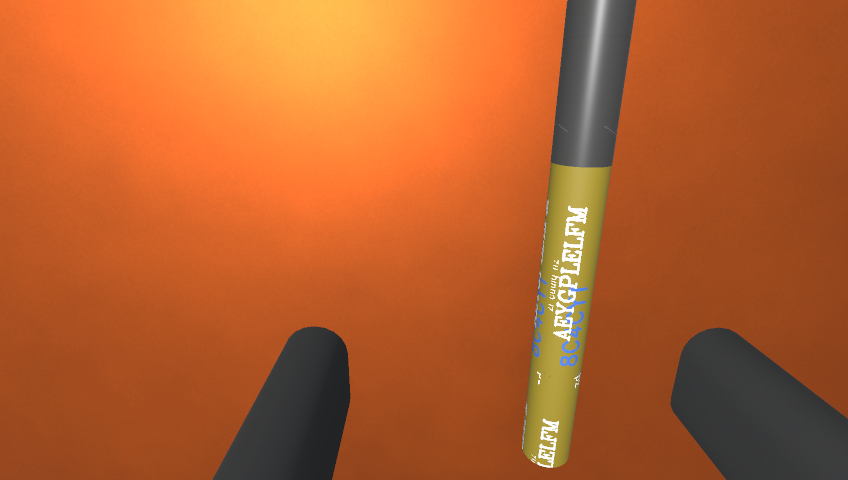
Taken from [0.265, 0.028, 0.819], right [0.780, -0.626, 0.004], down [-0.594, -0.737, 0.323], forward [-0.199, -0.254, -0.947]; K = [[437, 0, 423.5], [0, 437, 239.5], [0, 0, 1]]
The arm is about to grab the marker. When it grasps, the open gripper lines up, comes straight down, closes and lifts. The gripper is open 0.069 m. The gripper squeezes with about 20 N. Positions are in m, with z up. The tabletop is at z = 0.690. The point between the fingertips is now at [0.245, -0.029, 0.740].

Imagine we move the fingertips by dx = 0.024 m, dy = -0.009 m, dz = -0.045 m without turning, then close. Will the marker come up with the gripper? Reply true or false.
true
